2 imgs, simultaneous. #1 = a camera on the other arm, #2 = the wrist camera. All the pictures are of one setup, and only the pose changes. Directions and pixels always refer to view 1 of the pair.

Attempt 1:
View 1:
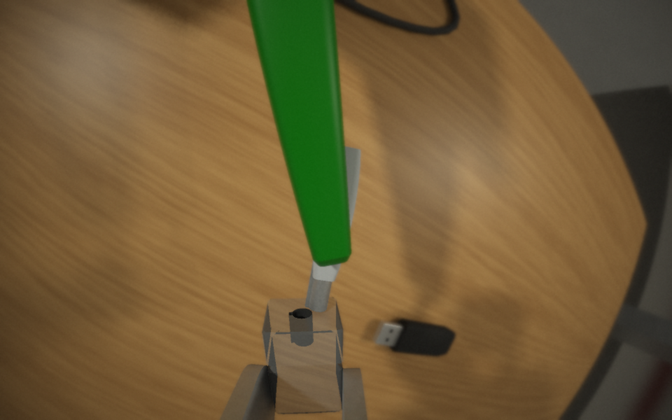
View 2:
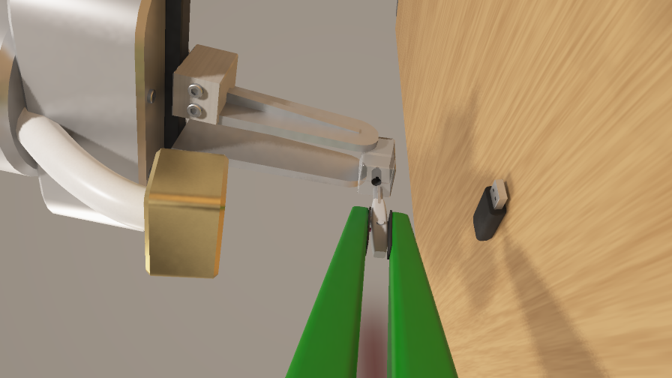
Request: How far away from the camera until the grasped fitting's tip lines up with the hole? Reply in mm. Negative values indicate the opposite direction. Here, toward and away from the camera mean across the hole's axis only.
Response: -1

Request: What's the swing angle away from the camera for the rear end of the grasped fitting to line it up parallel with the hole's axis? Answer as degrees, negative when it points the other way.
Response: -3

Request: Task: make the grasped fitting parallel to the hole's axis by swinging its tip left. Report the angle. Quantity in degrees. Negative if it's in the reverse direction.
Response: -11
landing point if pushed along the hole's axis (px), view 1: x=317, y=310
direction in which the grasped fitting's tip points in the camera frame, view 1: [-0.19, 0.97, 0.12]

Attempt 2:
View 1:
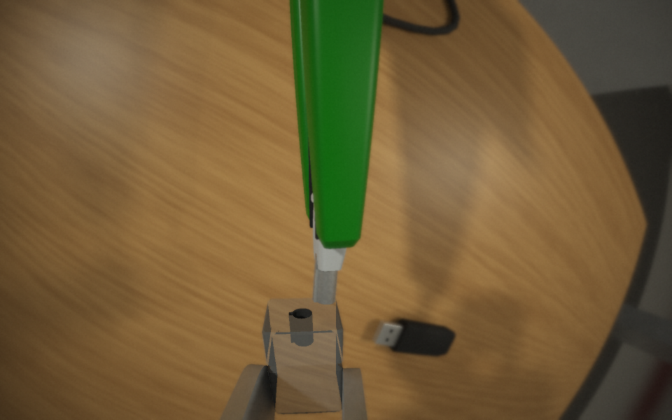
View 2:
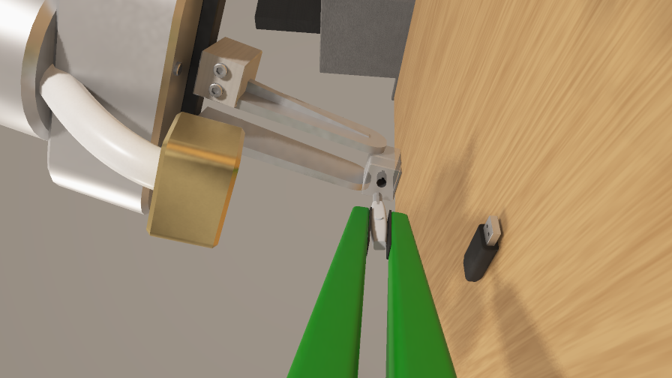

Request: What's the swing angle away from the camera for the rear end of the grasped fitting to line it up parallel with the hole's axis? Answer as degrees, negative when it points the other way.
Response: -5

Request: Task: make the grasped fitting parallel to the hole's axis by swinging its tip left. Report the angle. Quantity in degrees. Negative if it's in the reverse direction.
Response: -5
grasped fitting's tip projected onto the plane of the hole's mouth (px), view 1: x=325, y=313
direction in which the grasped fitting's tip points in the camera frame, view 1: [-0.08, 0.99, 0.11]

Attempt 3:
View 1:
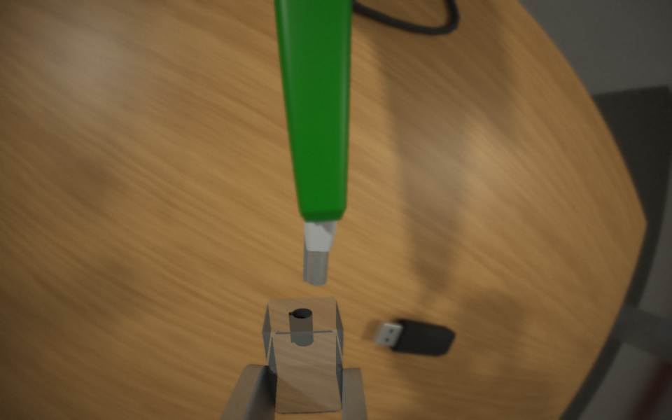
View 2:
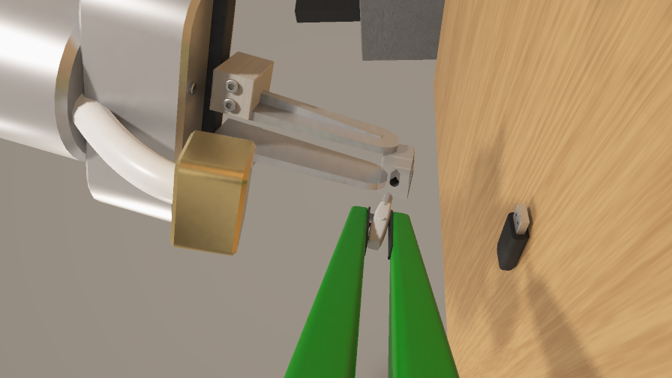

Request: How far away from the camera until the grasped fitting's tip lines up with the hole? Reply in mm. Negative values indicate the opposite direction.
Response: 1

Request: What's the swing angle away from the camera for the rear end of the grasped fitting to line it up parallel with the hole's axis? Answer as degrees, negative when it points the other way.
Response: 5

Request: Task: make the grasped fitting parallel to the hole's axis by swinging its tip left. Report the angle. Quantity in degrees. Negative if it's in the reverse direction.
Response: -4
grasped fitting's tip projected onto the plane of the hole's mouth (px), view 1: x=317, y=316
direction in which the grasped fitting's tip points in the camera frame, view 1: [-0.07, 0.96, 0.27]
